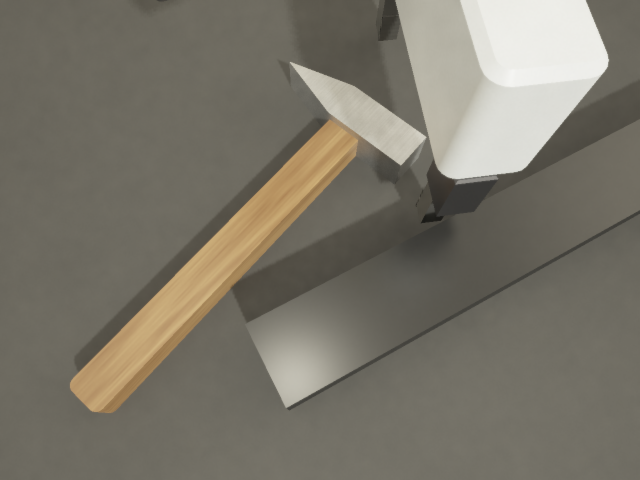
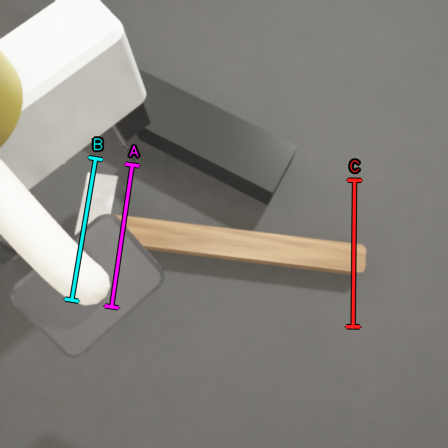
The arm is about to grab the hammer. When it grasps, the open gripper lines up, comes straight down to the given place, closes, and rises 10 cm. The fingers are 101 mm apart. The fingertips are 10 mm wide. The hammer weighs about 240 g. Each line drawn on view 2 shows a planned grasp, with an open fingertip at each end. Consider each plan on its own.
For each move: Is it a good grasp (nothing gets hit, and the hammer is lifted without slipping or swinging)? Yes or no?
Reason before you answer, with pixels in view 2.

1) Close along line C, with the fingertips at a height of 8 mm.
Open fingertips: (353, 326) and (354, 180)
Way in: clear.
The fingers overlap it by 8 mm from their tips.
Width at the pads: 18 mm
Once gripped, the pads press on it head-on.
Weight: about 240 g
Center of mass: (115, 226), 164 mm horizontally from the middle of where it's gripped
That's more twist than the pads can resist.
Answer: No

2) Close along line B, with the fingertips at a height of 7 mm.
Open fingertips: (71, 300) and (95, 158)
Way in: clear.
The fingers overlap it by 14 mm from their tips.
They only catch its edge, so the first finger pushes it aside.
Answer: No
